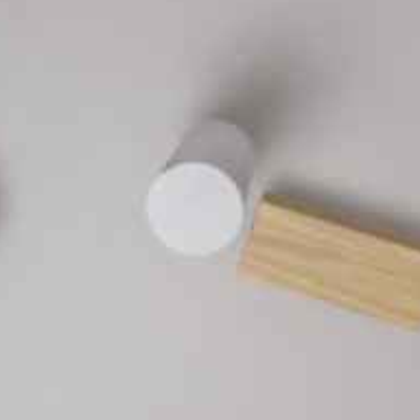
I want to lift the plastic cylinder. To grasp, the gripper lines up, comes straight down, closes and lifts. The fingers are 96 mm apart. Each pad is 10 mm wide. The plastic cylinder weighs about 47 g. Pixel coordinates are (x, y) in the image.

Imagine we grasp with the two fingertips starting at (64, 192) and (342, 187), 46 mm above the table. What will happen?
It's held firmly, and lifts cleanly.
